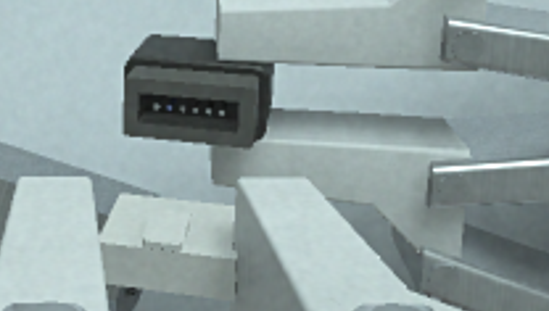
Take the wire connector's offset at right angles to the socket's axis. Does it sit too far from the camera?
Yes.
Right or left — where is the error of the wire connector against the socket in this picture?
Right
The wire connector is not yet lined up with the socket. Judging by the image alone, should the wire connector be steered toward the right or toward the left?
Toward the left
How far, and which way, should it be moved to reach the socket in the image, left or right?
4.3 mm left
